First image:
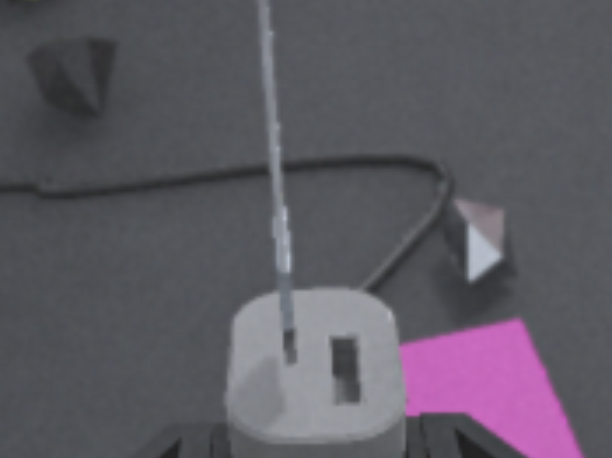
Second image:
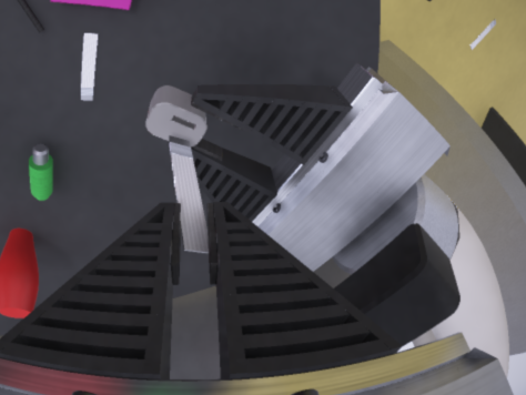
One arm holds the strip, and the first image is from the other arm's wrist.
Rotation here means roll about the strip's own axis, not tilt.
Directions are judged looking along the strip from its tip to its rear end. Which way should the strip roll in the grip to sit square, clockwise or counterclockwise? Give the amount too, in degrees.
26° clockwise
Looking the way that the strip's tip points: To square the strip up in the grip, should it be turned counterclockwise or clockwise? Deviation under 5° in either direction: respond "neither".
counterclockwise
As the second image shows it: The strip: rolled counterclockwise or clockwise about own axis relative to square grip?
clockwise
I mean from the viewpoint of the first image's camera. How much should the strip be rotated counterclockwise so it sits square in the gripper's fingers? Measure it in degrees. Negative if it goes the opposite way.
26
